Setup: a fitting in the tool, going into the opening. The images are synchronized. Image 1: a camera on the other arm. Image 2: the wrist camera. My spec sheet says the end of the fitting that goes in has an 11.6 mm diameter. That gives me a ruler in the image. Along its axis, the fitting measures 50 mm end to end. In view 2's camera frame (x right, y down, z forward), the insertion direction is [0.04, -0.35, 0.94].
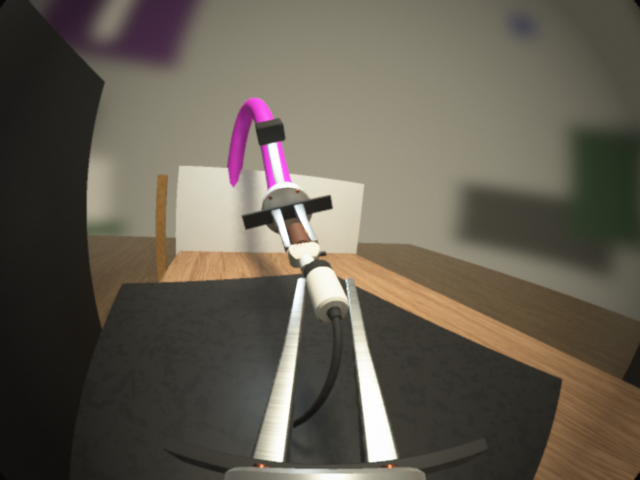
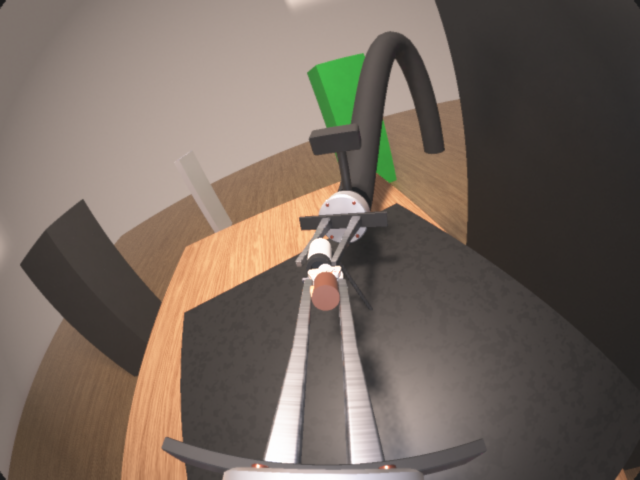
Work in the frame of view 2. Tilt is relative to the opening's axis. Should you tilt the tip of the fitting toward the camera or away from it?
toward
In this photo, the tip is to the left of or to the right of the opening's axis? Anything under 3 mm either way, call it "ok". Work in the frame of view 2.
right
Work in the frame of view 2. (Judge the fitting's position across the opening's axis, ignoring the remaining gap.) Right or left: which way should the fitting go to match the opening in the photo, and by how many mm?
Left, 5.4 mm
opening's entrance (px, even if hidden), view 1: (317, 271)
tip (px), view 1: (308, 269)
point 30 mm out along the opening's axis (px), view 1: (309, 251)
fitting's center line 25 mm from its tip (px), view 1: (301, 248)
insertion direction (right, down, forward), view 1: [0.22, 0.43, -0.88]
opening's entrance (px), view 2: (318, 268)
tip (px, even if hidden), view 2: (325, 271)
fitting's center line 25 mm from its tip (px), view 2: (325, 282)
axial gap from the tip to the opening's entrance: 5.0 mm
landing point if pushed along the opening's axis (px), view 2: (325, 268)
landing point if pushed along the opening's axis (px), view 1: (310, 272)
